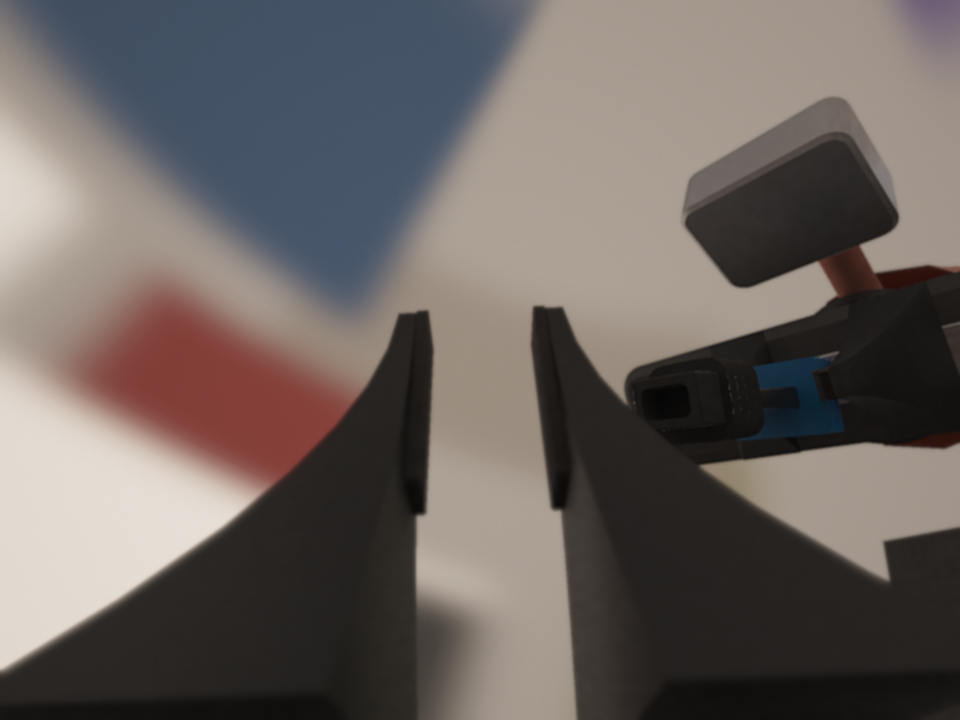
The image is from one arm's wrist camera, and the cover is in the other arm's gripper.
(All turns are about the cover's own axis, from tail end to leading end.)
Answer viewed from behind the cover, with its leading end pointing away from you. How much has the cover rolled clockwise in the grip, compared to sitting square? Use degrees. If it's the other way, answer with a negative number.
-5
